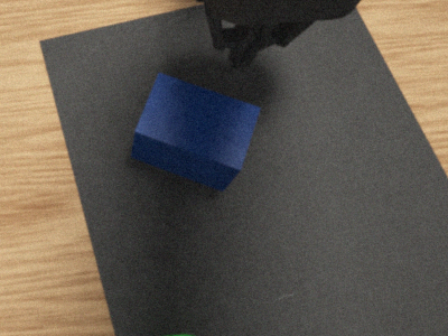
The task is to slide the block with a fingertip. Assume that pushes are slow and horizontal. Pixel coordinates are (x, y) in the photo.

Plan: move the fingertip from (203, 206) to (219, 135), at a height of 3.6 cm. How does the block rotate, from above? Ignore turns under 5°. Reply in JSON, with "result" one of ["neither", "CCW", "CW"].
{"result": "CCW"}
